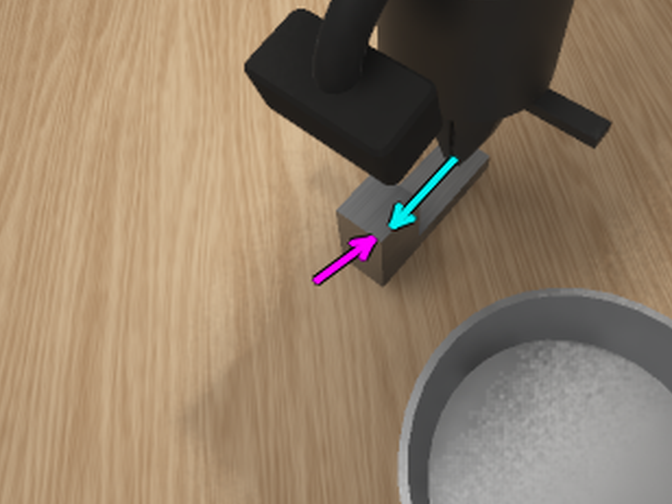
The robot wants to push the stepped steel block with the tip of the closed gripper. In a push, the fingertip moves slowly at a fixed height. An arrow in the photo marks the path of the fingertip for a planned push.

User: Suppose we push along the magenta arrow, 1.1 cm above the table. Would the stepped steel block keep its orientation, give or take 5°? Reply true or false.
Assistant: true

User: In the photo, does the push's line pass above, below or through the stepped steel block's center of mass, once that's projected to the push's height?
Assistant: Through it

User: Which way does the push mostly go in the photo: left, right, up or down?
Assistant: right

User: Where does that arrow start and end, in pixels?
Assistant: From (316, 280) to (371, 239)
